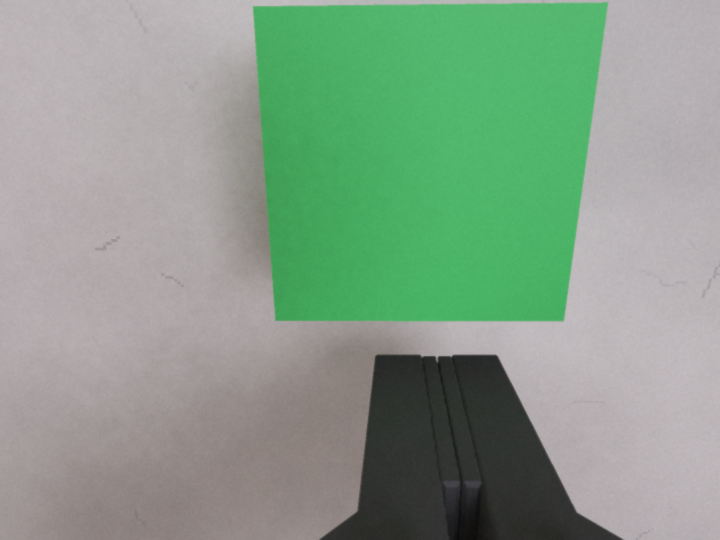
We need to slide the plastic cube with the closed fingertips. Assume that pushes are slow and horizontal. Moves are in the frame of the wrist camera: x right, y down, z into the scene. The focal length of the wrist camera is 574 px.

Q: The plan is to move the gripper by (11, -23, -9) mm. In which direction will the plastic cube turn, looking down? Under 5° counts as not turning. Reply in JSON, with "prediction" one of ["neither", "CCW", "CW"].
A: {"prediction": "CCW"}

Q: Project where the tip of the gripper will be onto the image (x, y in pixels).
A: (514, 267)

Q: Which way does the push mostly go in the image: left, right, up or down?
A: up

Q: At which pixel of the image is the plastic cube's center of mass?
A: (413, 150)

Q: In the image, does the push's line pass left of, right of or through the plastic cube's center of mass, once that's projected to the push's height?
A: Right of it
